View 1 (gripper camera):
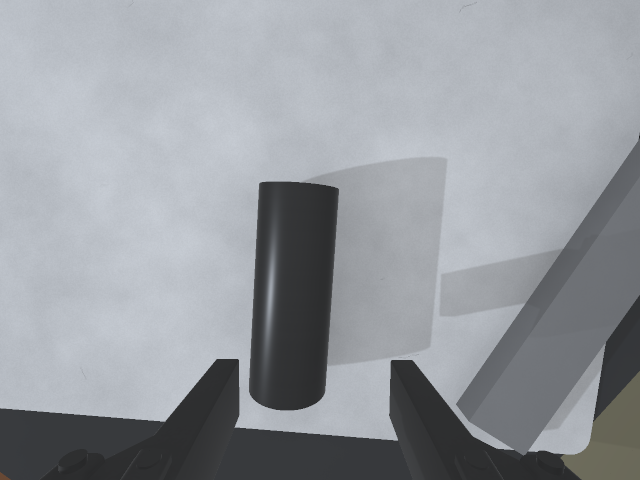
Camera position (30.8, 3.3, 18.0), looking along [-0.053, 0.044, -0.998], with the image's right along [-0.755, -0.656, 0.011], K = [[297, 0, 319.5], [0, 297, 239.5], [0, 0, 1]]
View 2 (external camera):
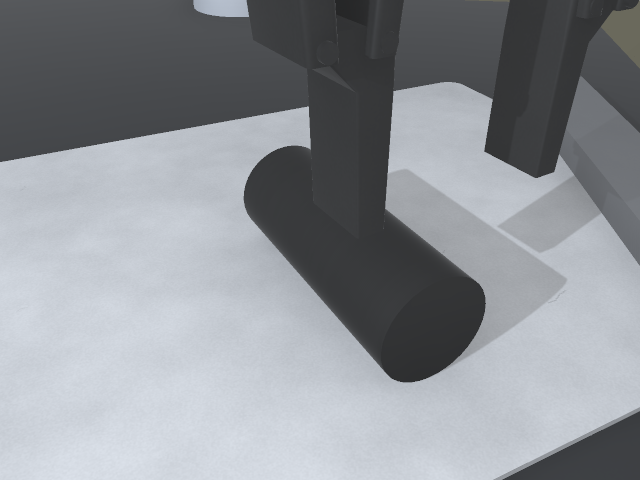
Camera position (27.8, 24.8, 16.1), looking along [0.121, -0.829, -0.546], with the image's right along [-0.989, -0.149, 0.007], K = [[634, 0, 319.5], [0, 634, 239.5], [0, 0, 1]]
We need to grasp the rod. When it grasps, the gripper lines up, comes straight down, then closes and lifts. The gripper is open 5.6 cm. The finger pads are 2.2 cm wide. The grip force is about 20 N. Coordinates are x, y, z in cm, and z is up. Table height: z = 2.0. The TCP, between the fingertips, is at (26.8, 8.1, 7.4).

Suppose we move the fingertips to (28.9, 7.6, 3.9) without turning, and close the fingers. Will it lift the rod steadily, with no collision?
Yes.

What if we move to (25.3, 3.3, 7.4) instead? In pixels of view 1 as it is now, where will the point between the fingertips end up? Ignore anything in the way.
(430, 318)

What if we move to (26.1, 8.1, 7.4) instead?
(327, 398)

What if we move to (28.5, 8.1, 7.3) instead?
(279, 357)

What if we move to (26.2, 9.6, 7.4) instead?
(300, 426)

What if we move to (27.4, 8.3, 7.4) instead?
(298, 382)

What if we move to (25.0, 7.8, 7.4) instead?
(354, 412)

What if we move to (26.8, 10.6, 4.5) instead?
(279, 393)

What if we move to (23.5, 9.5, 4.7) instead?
(348, 421)
